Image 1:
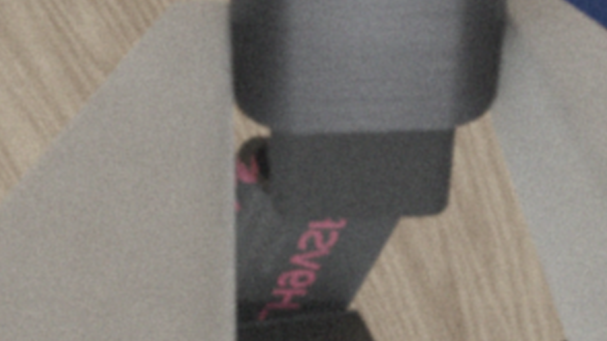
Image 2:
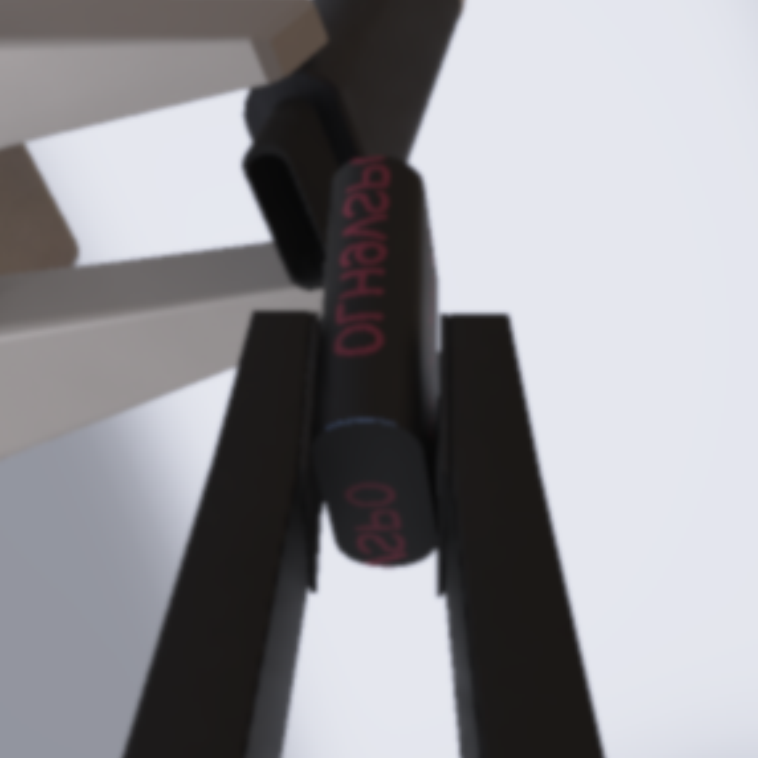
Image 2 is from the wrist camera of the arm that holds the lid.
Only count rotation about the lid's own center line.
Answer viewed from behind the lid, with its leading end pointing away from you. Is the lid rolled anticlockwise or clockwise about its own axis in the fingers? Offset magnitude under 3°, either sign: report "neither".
Anticlockwise

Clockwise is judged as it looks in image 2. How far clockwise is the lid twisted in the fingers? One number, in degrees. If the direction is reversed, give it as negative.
-6.5
